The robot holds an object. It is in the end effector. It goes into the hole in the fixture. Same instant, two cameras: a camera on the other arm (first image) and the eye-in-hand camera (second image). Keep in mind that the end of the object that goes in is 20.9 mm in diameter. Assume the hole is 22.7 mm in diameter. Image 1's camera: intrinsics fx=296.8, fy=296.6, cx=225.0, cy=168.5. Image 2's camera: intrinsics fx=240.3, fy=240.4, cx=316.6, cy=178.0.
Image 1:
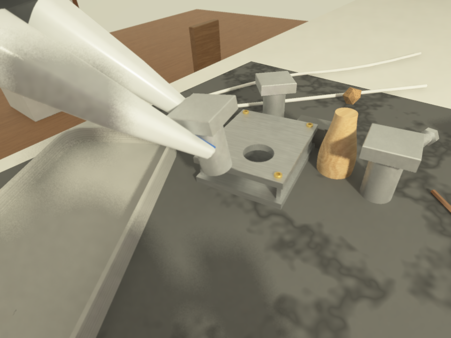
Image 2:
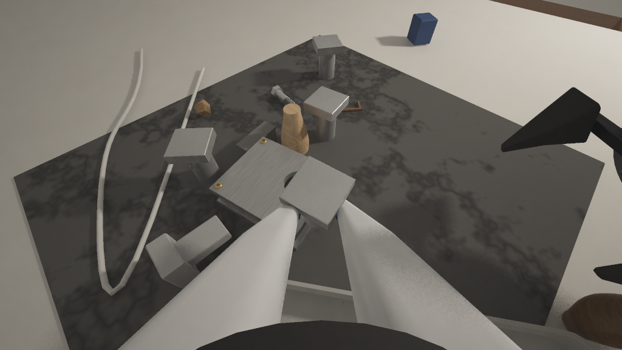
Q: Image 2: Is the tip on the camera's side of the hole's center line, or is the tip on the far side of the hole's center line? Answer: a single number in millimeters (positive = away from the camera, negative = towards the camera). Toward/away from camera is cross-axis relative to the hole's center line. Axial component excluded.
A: -31

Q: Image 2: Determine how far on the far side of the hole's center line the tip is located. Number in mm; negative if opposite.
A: -31

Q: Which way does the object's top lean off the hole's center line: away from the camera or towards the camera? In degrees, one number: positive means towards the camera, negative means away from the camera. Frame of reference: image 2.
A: 9

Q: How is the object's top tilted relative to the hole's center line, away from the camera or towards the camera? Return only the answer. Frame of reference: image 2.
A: towards

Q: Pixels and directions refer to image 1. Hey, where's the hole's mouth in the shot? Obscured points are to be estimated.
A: [258, 152]

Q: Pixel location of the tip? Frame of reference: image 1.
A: [216, 166]

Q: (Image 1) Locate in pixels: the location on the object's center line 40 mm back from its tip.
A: [202, 113]

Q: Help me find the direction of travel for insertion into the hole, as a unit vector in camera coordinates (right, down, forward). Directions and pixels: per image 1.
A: [0.05, 0.79, 0.62]

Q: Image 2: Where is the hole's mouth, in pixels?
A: [297, 182]

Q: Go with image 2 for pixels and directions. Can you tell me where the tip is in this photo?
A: [317, 214]

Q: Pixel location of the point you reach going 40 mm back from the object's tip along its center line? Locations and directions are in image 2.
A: [317, 191]

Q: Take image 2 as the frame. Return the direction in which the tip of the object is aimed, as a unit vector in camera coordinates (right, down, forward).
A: [0.00, 0.46, 0.89]

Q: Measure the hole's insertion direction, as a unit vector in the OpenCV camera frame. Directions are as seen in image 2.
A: [0.00, 0.59, 0.81]

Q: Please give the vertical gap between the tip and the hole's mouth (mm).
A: 3 mm

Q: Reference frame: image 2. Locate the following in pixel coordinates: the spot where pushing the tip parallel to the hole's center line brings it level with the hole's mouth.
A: [317, 216]

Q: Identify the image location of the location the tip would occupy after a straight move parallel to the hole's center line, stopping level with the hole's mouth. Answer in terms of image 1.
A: [217, 169]

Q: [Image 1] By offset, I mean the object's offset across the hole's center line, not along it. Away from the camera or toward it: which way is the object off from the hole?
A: toward
